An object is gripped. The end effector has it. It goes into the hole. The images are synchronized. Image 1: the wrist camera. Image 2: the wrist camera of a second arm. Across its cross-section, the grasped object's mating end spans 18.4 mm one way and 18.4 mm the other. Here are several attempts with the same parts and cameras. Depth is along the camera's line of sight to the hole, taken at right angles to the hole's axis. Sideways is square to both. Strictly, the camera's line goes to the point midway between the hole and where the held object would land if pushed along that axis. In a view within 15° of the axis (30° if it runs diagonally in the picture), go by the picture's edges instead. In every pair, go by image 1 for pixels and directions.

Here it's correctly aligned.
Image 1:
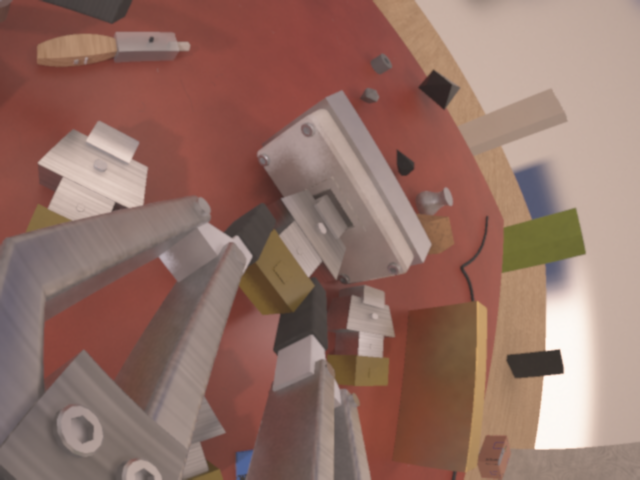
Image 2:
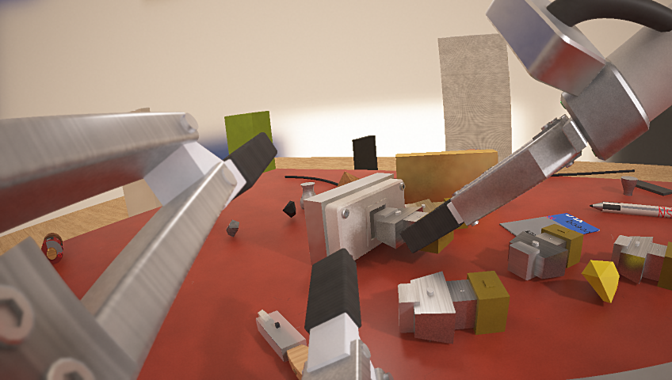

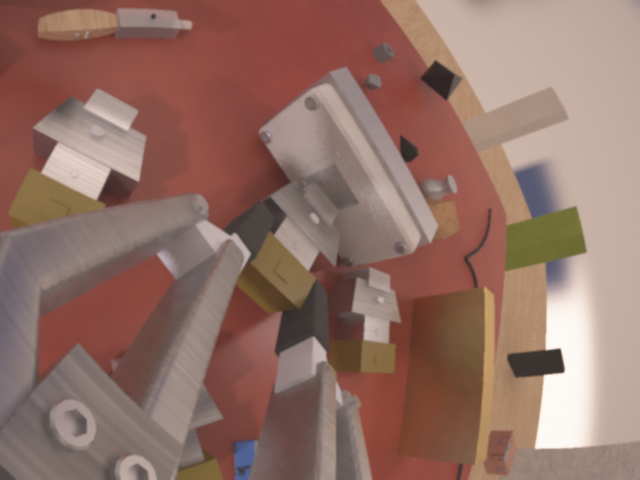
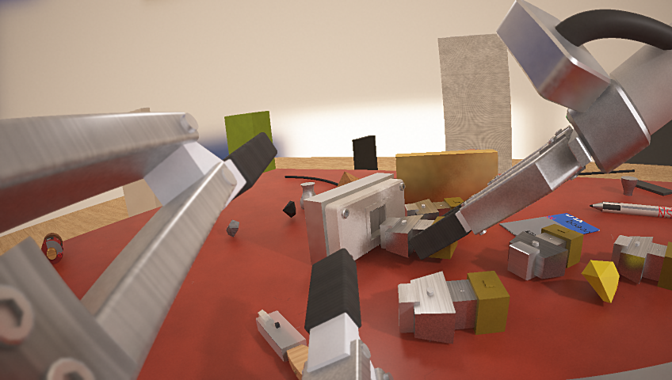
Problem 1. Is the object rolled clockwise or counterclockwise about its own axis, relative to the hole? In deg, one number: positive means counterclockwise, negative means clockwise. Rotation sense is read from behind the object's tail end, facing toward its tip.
0
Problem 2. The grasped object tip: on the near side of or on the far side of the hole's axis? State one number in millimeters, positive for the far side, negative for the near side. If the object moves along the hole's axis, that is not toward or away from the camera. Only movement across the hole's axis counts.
+7.9

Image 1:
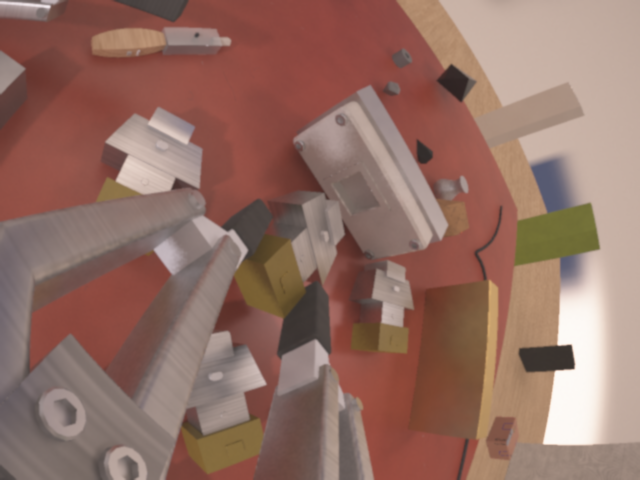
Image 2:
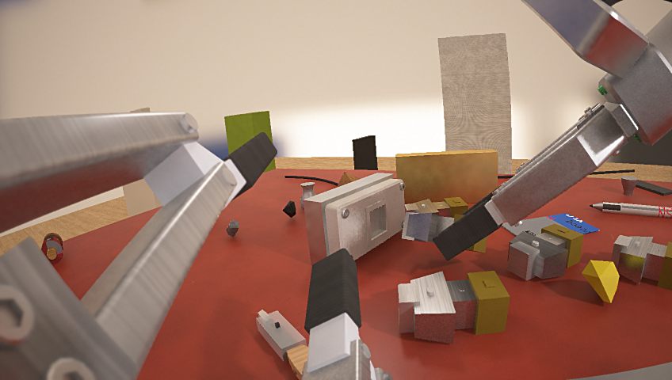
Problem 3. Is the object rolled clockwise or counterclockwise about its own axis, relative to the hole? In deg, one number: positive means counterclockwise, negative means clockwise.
-26
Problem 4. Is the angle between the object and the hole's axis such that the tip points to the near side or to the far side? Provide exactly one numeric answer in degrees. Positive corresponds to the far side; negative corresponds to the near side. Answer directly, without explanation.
+2
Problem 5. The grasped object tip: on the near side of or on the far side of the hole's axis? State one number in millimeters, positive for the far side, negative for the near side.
-2.6
